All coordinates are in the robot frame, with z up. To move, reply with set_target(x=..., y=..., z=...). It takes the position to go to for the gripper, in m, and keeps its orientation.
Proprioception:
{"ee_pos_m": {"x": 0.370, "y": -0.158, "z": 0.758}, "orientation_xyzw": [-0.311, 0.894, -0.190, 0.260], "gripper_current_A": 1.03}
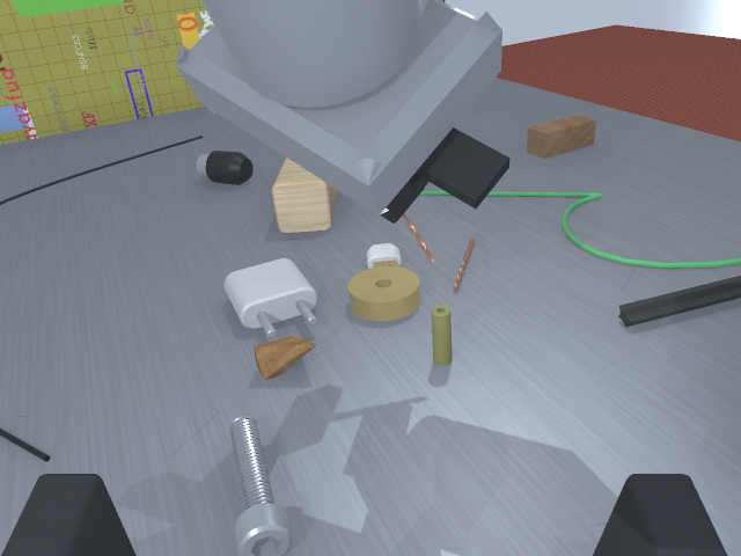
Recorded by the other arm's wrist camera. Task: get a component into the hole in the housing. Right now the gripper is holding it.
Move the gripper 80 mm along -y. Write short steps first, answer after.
Now at {"x": 0.370, "y": -0.158, "z": 0.758}
Move by {"x": 0.000, "y": -0.080, "z": 0.000}
x: 0.370 + 0.000 = 0.370
y: -0.158 - 0.080 = -0.238
z: 0.758 + 0.000 = 0.758
Final answer: set_target(x=0.370, y=-0.238, z=0.758)
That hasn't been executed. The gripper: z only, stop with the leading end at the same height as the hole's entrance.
set_target(x=0.370, y=-0.158, z=0.737)
